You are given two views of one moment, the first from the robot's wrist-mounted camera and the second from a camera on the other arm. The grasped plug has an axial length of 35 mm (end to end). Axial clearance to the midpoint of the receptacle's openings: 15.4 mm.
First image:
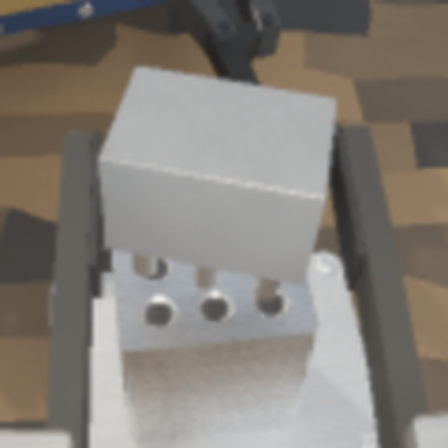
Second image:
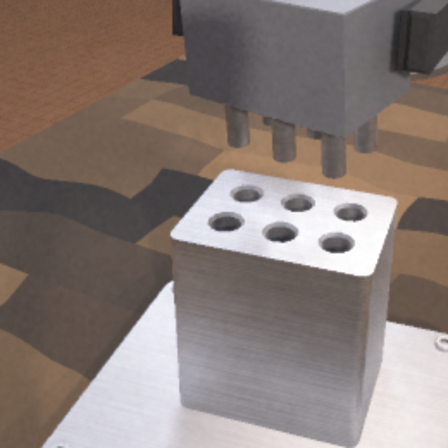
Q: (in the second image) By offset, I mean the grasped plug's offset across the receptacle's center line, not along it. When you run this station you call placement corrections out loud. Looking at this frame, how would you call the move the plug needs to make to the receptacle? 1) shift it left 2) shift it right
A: 1
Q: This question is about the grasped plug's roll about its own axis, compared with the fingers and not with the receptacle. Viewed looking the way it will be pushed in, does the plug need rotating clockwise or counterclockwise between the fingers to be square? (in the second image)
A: counterclockwise
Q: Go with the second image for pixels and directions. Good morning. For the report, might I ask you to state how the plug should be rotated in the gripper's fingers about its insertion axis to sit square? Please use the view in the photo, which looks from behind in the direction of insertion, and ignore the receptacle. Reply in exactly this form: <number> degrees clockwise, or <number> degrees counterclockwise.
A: 14 degrees counterclockwise
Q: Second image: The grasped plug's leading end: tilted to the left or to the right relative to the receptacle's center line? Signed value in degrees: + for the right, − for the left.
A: 3
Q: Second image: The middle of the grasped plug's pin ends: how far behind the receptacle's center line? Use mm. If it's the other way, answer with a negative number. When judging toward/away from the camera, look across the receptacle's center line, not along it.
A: 3.6
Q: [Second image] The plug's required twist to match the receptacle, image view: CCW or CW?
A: CCW
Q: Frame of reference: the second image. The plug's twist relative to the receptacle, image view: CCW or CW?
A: CW
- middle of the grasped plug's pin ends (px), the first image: [210, 256]
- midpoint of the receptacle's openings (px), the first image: [211, 283]
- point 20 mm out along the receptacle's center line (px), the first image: [214, 225]
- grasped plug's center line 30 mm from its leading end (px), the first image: [222, 147]
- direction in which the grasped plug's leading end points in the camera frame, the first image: [-0.01, 0.72, 0.69]
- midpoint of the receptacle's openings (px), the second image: [289, 216]
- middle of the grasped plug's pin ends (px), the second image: [301, 145]
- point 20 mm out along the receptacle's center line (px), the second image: [291, 133]
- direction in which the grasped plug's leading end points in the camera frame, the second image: [0.00, 0.91, 0.42]
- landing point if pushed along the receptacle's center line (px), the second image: [299, 207]
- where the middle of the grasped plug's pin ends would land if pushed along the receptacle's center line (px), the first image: [209, 299]
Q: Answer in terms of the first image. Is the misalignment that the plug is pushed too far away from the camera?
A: No
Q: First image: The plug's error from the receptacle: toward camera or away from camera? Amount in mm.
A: Toward camera, 4.2 mm.
